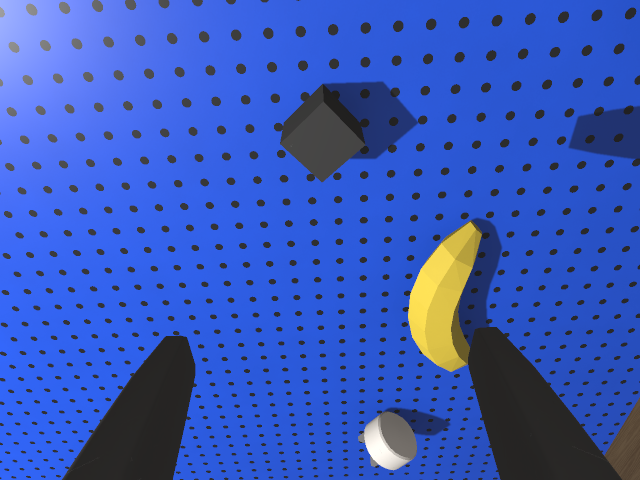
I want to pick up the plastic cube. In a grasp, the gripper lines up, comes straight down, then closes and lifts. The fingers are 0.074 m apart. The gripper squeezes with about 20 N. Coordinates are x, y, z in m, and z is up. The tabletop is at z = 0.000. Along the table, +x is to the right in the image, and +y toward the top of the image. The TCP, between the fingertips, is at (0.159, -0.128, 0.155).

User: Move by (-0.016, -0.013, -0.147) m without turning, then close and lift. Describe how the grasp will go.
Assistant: It slips out as the fingers close.

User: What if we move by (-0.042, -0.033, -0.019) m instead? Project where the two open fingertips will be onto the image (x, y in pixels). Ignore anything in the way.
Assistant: (98, 372) and (312, 367)
